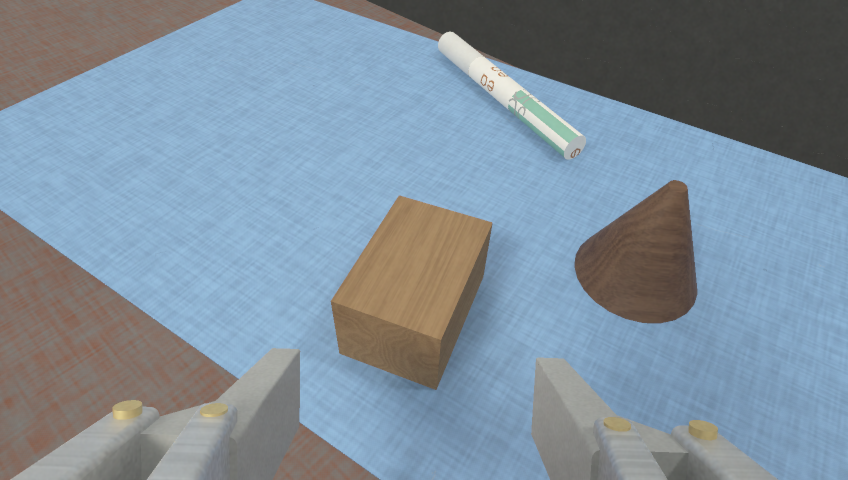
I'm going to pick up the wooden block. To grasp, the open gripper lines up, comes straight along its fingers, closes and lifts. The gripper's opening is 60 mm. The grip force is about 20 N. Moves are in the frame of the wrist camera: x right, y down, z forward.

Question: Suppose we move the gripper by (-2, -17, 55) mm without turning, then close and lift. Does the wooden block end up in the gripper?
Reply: No.
